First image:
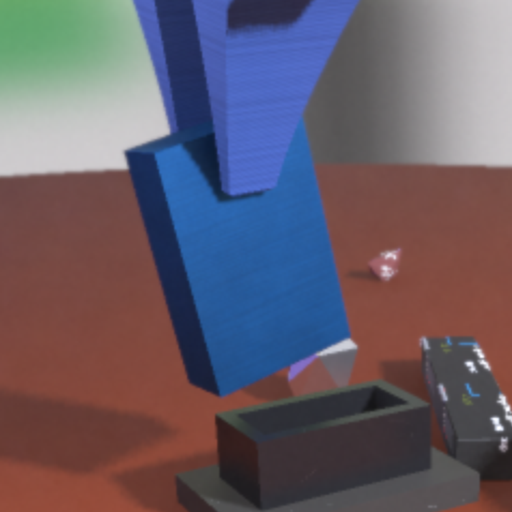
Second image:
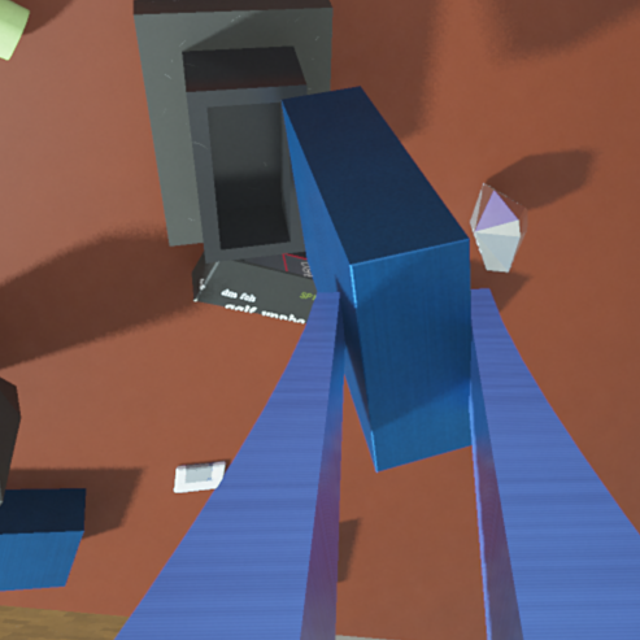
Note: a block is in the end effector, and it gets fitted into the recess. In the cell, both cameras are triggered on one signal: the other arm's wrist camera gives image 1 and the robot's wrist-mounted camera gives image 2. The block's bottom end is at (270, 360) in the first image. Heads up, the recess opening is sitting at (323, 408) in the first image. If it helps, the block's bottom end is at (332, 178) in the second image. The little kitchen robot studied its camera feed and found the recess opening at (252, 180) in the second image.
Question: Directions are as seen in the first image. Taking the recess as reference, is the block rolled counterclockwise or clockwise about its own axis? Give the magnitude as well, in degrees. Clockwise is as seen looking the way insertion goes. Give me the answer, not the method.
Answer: counterclockwise, 6°
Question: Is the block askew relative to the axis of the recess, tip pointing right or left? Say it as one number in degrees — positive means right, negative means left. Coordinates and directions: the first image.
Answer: 10
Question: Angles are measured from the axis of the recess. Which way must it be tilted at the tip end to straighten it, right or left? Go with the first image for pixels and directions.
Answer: left
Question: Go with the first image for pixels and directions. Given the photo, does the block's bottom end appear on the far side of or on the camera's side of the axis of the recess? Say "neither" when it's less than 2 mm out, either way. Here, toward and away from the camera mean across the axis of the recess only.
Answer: far side
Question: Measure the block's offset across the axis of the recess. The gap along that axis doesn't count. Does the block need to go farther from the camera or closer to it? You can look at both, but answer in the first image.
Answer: Closer to the camera, by 14.5 mm.
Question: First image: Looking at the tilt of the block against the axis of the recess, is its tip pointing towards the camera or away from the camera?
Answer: away
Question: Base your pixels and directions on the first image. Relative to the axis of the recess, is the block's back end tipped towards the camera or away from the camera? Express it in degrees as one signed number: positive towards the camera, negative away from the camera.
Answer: 5
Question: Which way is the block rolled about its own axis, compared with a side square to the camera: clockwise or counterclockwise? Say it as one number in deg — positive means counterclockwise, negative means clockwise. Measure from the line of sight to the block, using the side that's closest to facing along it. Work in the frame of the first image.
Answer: 28
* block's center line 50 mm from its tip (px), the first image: (232, 208)
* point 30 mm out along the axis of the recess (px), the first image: (319, 312)
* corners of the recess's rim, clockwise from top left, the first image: (234, 414), (375, 385), (410, 403), (264, 434)
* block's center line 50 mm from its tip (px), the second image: (381, 284)
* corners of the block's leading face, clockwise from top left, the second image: (281, 99), (360, 85), (376, 246), (307, 261)
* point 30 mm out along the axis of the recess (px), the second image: (267, 254)
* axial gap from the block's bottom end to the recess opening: 11.6 mm
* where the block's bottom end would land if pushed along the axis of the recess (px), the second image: (324, 153)
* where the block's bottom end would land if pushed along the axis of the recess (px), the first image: (272, 395)
